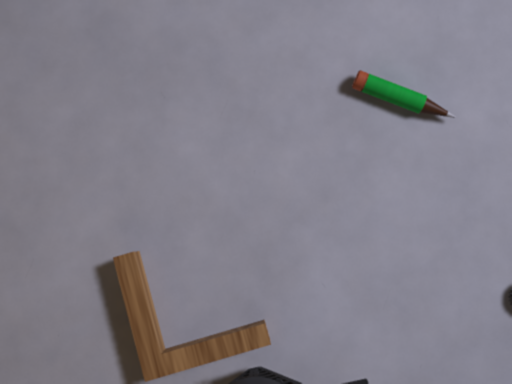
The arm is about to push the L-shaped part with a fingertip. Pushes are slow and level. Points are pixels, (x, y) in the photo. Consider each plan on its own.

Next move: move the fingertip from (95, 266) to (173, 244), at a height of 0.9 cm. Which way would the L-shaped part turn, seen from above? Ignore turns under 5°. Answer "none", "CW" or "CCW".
CW

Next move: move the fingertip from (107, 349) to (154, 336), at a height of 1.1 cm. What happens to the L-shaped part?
It slides along with almost no turn.

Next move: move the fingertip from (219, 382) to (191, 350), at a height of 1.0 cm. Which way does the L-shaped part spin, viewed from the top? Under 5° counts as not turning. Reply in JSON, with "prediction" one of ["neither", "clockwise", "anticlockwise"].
{"prediction": "neither"}

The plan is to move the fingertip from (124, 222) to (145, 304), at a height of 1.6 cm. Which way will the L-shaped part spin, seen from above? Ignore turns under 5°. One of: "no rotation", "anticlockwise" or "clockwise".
anticlockwise

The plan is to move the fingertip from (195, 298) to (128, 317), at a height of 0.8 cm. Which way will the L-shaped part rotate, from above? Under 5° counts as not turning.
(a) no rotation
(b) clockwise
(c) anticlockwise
c

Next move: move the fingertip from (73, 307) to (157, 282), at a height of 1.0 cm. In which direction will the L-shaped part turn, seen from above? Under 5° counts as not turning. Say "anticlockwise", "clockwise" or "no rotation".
clockwise

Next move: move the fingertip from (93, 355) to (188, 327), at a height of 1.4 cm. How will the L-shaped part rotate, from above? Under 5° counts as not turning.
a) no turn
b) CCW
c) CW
a
